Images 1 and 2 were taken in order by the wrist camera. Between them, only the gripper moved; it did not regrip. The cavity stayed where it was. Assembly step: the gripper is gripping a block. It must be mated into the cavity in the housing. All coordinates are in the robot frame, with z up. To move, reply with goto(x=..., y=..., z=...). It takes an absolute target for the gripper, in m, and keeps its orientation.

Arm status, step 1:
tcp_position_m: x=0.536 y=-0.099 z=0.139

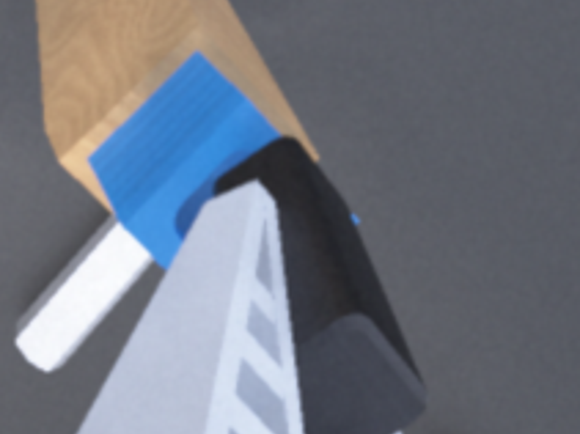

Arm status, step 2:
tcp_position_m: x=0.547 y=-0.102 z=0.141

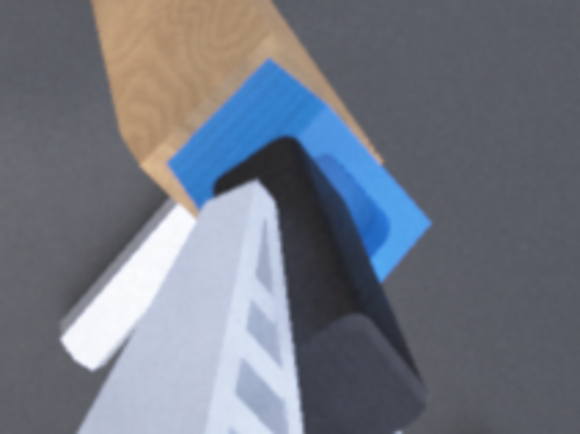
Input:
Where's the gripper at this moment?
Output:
x=0.547 y=-0.102 z=0.141
